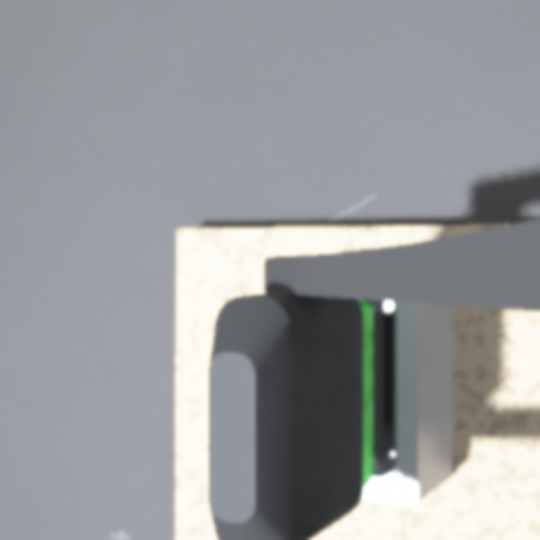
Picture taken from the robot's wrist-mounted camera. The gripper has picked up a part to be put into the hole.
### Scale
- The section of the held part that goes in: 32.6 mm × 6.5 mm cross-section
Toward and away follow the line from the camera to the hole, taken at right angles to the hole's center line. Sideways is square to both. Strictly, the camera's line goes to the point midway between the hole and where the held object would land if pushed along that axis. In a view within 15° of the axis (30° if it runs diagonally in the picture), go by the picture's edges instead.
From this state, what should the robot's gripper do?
It's lined up and straight, so push it straight in.
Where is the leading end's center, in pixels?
(354, 392)
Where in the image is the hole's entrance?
(376, 385)
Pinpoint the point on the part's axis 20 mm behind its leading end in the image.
(308, 409)
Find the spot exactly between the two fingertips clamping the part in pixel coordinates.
(276, 414)
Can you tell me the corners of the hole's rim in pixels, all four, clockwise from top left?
(358, 293), (394, 294), (394, 478), (357, 474)
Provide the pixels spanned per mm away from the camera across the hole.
5.2
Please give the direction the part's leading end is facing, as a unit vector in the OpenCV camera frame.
[0.45, 0.00, 0.89]
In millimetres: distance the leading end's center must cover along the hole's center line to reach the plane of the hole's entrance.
11.1 mm
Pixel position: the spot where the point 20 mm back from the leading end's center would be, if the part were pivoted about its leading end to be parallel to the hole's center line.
(307, 408)
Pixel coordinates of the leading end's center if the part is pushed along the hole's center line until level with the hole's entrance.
(375, 385)
